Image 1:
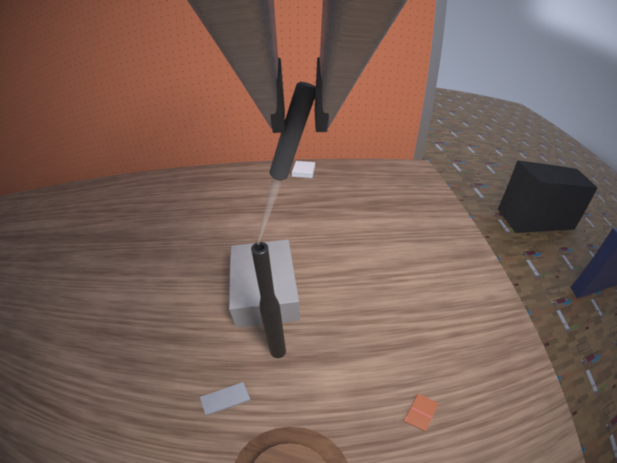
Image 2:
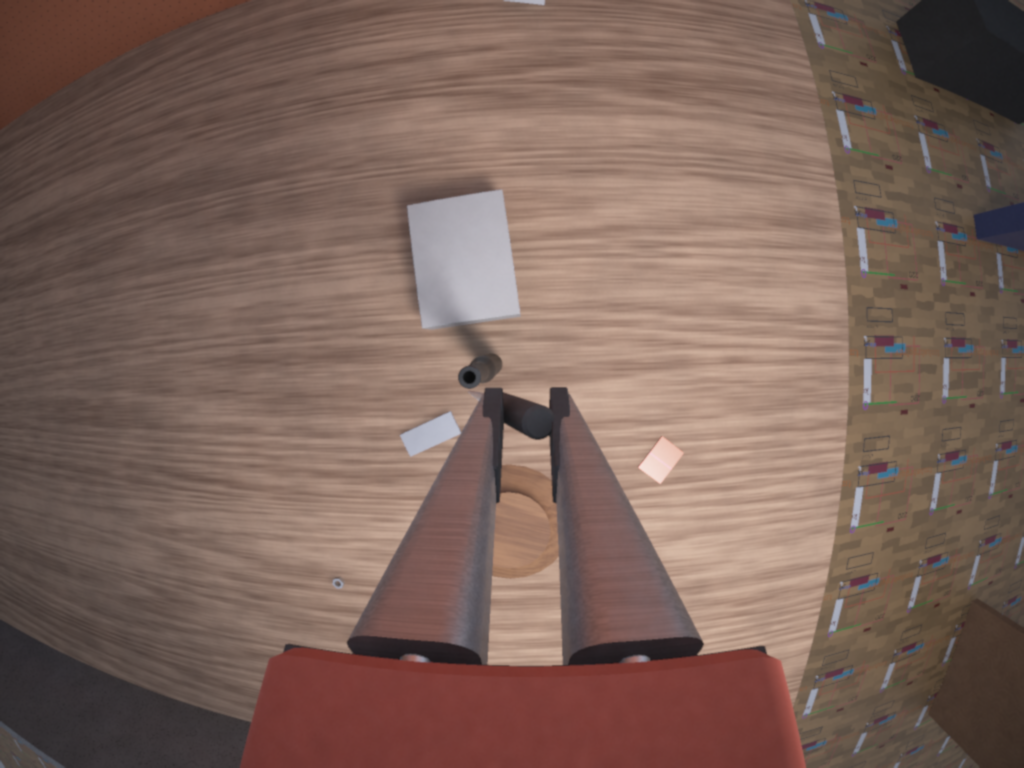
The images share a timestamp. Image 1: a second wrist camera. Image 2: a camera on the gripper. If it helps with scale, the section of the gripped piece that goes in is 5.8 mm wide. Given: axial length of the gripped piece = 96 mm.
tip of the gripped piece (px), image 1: [258, 243]
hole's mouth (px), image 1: [259, 247]
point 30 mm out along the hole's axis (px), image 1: [253, 209]
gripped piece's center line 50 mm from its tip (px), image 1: [279, 172]
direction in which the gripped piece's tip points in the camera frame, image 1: [-0.31, 0.72, 0.63]
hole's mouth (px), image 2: [469, 377]
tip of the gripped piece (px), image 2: [468, 391]
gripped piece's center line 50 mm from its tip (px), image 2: [496, 403]
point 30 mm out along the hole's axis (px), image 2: [460, 382]
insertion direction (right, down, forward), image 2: [0.04, -0.09, 1.00]
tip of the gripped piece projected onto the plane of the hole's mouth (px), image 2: [470, 389]
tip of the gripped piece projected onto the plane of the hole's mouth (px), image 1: [259, 254]

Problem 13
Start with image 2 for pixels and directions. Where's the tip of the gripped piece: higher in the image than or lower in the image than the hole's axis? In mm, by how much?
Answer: lower, 5.8 mm

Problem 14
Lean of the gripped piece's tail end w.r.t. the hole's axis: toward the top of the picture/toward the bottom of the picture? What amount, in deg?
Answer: 0 degrees

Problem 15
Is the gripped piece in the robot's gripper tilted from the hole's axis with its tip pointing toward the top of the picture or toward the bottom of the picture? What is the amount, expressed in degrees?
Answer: 0 degrees

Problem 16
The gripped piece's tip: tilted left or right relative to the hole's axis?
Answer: left

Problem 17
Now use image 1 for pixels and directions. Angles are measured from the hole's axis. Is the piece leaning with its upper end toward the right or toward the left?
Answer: Its upper end is leaning toward the right.

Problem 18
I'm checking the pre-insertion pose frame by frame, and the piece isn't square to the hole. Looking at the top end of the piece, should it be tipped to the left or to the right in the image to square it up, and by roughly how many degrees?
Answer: To the left, about 18°

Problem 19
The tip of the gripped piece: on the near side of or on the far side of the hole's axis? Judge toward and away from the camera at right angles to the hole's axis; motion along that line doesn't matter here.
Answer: near side
